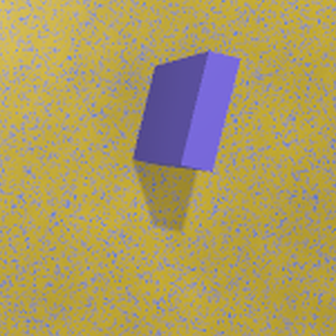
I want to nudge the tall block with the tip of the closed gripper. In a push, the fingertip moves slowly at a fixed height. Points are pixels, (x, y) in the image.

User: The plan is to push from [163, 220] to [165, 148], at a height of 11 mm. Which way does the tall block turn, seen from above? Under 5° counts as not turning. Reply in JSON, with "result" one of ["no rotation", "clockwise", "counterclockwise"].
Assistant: {"result": "no rotation"}
